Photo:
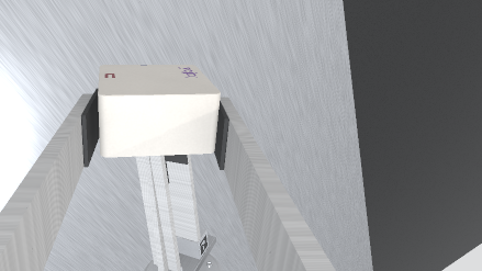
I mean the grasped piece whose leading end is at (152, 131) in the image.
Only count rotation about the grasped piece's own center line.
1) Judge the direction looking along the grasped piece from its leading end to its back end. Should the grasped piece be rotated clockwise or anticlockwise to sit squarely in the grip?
Anticlockwise

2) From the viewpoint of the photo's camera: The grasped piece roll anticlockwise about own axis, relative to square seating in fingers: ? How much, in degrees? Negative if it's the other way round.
8

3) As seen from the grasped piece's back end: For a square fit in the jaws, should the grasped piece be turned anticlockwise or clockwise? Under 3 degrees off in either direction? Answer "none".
Clockwise
